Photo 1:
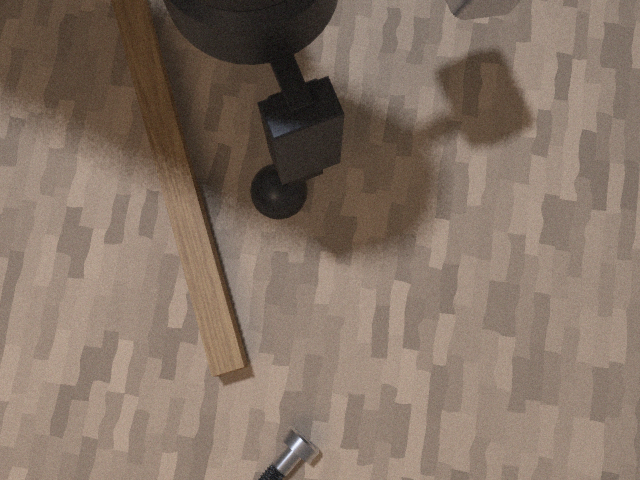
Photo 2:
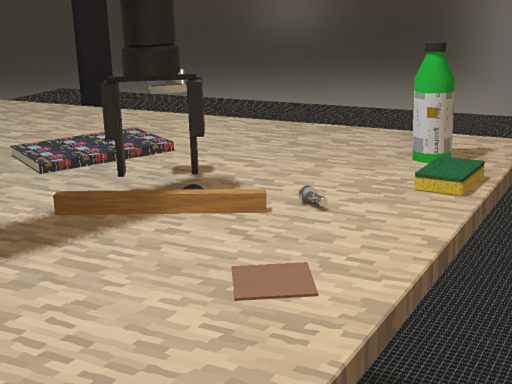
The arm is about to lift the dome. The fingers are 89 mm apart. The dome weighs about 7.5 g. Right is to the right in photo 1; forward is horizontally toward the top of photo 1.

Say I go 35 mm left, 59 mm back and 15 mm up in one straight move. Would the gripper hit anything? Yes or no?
No
